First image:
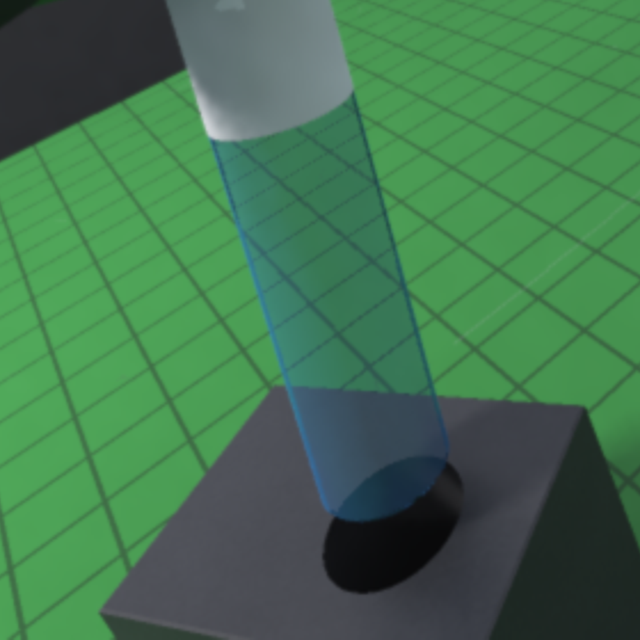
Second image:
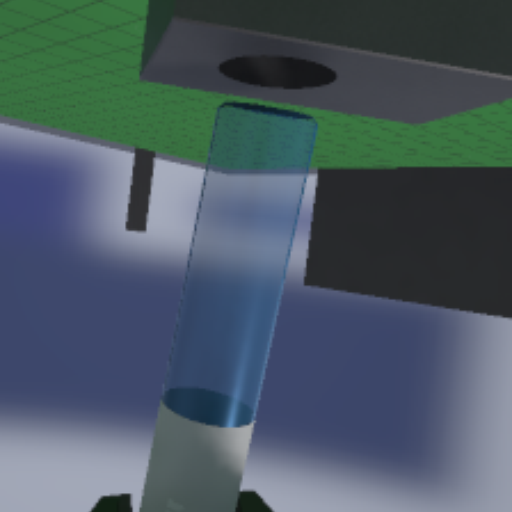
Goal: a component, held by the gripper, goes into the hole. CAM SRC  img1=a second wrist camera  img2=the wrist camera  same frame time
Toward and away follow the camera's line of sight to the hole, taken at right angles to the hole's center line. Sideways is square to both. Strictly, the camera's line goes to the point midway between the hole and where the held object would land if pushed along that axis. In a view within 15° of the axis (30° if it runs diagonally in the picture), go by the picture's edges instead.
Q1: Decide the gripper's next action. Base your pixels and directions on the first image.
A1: Swing the component's rear end 8 degrees left and 3 degrees to the near side, pivoting on its tip. Shift the component 1.7 mm left and 1.4 mm to the near side. Then push it straight in.
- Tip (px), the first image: (387, 472)
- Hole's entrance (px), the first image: (394, 519)
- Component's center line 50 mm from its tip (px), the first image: (283, 113)
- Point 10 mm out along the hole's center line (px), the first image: (365, 462)
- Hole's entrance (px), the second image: (276, 73)
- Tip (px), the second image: (268, 110)
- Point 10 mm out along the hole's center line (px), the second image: (268, 136)
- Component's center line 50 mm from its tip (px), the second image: (208, 402)
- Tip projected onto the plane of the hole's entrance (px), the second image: (272, 76)
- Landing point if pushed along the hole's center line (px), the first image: (402, 503)
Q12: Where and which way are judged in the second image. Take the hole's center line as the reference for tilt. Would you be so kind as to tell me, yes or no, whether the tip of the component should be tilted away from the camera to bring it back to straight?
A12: Yes
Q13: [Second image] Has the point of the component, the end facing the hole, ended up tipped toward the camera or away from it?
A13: Toward the camera
